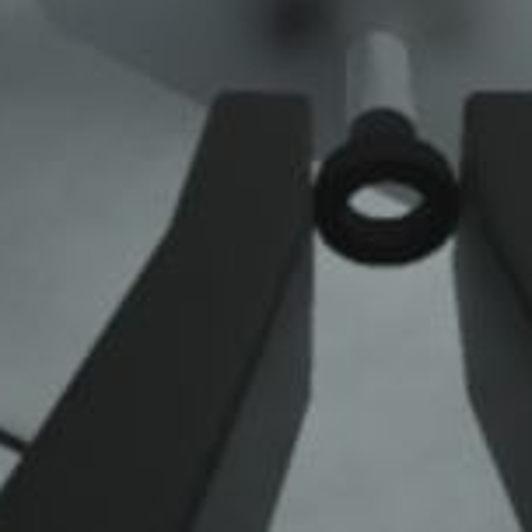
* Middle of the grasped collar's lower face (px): x=385, y=187
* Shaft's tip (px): x=382, y=136
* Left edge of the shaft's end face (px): x=347, y=139
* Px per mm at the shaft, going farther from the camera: 8.1
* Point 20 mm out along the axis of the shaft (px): x=389, y=250
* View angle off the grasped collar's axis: 39 deg
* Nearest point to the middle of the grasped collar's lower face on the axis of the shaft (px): x=384, y=177
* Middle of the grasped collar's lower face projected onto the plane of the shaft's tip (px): x=382, y=146

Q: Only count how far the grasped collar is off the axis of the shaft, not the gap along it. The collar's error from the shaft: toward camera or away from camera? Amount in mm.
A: Away from camera, 1.2 mm.

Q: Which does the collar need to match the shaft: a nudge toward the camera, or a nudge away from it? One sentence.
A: It needs a nudge toward the camera.
